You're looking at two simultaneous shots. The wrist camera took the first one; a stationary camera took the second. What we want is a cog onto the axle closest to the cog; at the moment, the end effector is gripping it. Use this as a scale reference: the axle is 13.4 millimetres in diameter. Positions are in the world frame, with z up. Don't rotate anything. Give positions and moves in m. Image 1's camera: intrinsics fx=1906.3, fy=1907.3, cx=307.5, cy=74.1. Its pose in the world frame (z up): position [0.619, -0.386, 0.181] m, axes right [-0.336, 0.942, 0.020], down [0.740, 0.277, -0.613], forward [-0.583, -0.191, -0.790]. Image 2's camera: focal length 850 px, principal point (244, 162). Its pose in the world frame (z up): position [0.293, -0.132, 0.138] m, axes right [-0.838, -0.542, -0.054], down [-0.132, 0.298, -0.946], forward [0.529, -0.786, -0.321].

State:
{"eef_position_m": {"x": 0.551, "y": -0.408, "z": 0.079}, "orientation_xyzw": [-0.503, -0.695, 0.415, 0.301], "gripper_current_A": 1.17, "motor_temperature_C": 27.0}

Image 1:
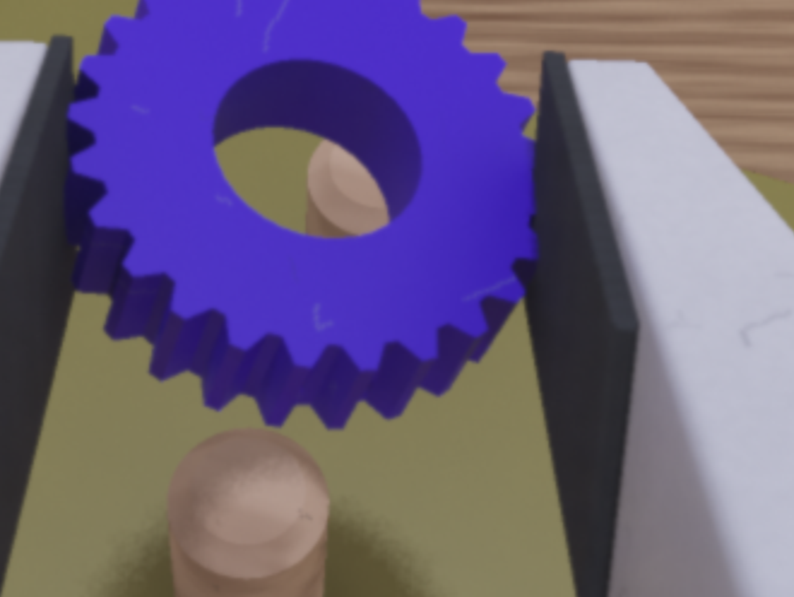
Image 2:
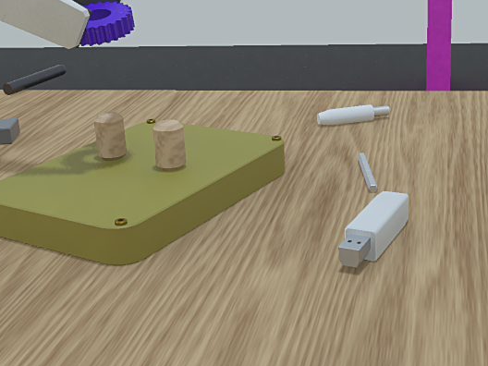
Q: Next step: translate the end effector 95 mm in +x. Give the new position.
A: {"x": 0.646, "y": -0.408, "z": 0.079}
